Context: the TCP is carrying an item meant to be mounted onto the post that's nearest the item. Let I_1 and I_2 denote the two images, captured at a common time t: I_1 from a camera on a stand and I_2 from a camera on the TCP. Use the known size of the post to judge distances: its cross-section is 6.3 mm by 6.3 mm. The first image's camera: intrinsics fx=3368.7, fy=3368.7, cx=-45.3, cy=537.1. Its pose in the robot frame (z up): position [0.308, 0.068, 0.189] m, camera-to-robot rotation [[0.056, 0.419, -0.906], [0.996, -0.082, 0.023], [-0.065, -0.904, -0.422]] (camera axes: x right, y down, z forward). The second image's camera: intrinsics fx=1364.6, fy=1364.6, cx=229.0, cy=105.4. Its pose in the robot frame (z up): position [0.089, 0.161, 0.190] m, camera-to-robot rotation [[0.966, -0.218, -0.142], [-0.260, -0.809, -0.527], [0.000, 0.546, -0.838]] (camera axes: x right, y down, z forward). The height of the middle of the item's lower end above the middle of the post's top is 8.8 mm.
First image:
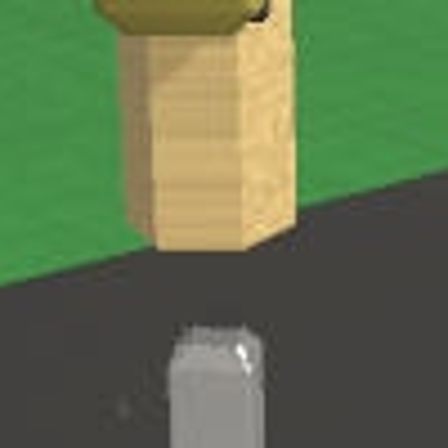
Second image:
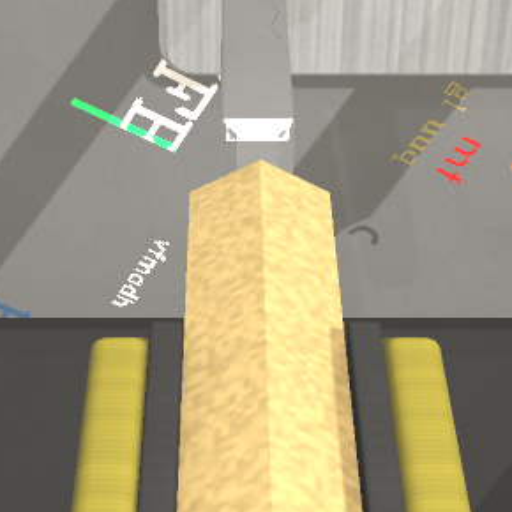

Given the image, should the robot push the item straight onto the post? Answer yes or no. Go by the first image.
Yes. It's lined up and straight, so slide it straight on.
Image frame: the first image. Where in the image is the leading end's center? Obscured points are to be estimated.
(210, 225)
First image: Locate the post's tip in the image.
(214, 337)
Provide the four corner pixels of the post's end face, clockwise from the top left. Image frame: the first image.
(185, 323), (253, 324), (244, 350), (175, 349)
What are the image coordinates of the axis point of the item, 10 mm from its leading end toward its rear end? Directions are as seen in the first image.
(206, 95)
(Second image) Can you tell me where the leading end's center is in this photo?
(259, 221)
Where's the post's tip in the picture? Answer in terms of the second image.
(257, 158)
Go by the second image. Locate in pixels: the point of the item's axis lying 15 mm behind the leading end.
(263, 352)
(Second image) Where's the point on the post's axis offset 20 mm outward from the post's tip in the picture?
(262, 315)
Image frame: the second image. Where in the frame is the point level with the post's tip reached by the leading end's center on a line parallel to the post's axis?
(257, 158)
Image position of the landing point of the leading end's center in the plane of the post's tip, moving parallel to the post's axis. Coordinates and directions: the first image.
(214, 337)
